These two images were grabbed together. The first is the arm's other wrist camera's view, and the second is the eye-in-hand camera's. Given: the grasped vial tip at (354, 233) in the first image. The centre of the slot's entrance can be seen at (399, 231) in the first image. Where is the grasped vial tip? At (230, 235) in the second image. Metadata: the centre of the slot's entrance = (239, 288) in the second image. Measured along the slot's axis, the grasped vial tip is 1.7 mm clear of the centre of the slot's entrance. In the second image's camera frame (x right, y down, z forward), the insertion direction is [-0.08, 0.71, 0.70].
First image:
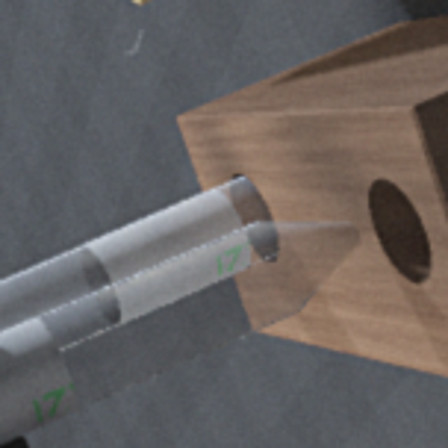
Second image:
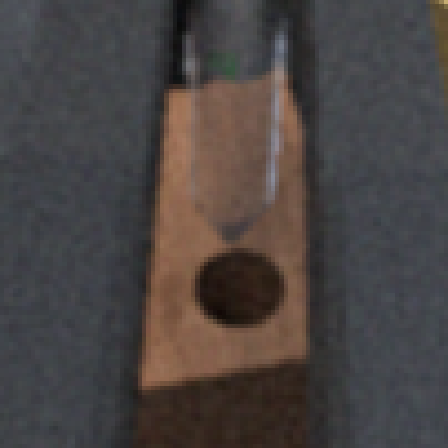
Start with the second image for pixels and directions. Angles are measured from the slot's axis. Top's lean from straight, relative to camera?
2° away from the camera.
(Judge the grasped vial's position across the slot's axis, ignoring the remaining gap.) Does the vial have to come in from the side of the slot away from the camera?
Yes
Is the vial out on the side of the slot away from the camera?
Yes
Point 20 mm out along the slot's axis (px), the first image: (218, 312)
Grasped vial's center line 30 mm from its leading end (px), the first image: (83, 352)
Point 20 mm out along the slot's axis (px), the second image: (245, 187)
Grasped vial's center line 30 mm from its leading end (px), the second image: (236, 67)
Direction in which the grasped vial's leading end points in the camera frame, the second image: [-0.07, 0.73, 0.67]
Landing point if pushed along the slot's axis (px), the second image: (229, 243)
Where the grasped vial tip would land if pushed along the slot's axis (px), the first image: (369, 227)
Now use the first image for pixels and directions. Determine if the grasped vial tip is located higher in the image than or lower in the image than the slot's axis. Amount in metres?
Higher, 0.0016 m
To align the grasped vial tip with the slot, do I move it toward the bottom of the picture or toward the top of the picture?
Down
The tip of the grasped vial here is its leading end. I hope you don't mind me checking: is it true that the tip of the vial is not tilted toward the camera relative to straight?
No
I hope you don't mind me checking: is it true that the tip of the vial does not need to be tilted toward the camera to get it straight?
Yes
